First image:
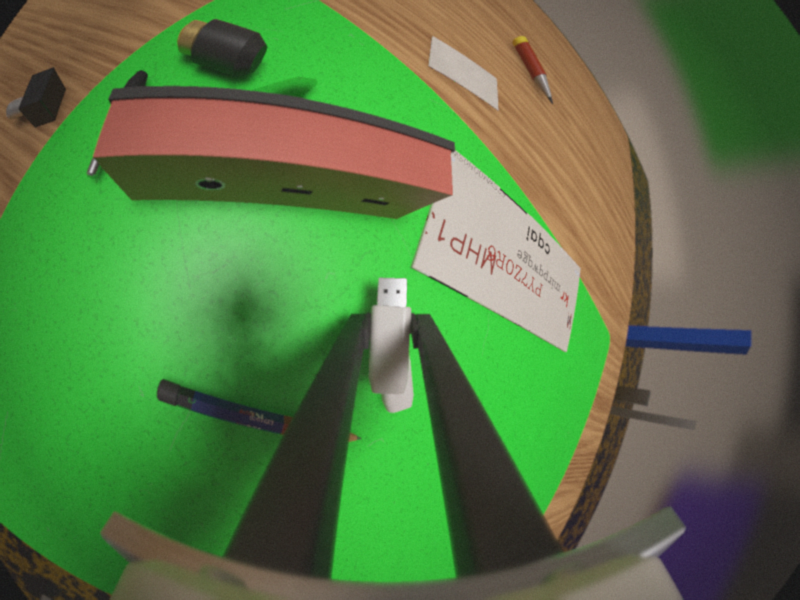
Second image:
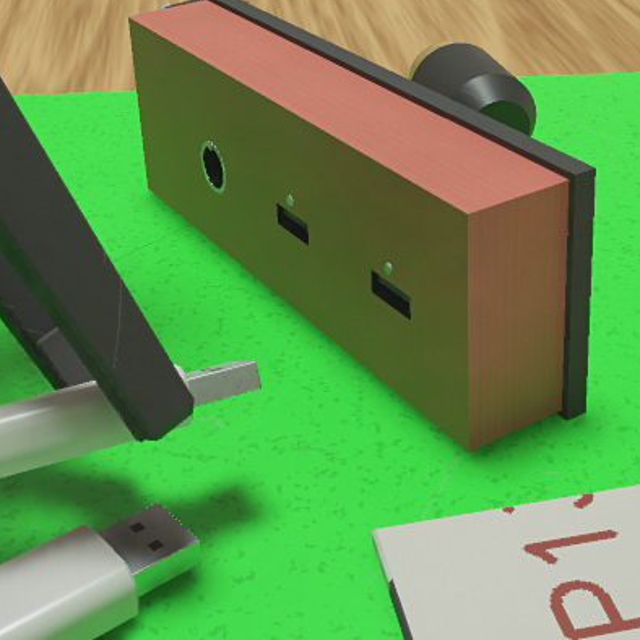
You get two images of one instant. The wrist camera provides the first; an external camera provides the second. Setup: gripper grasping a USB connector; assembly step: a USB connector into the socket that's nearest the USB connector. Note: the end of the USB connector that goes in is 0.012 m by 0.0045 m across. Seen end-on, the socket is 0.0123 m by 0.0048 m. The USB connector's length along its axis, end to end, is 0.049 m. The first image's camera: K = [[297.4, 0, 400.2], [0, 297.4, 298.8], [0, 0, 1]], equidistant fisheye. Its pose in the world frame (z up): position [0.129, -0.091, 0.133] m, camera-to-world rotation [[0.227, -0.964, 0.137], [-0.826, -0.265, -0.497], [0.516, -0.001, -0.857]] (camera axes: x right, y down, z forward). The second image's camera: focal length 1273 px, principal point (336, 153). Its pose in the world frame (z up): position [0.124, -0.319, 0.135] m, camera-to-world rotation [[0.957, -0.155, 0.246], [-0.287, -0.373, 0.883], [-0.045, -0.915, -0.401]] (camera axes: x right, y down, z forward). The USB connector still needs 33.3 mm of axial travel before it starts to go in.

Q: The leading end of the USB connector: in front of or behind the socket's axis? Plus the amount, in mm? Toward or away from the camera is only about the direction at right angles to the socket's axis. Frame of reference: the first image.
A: 3.3 mm behind
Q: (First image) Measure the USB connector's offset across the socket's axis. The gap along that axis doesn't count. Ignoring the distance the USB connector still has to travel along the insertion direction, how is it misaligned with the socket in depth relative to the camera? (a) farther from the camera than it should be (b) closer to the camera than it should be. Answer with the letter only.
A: a
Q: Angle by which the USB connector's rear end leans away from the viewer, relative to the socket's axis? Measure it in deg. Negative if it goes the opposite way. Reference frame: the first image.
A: -5
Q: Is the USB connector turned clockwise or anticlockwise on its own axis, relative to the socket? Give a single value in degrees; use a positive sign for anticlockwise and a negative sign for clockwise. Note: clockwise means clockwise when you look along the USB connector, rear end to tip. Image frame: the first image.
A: 29
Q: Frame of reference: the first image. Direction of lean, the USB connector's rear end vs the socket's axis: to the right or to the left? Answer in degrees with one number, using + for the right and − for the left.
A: -3
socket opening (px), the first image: (375, 202)
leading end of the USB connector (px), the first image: (392, 278)
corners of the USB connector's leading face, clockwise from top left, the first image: (378, 277), (406, 278), (406, 280), (378, 279)
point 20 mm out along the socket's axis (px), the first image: (374, 246)
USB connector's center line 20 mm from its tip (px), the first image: (390, 325)
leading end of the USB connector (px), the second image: (246, 374)
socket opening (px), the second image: (390, 294)
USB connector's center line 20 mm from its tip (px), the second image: (126, 406)
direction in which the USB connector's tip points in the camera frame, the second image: [0.89, -0.17, 0.43]
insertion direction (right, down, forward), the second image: [0.85, -0.25, 0.47]
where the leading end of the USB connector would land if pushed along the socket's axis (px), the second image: (417, 311)
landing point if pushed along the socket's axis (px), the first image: (392, 204)
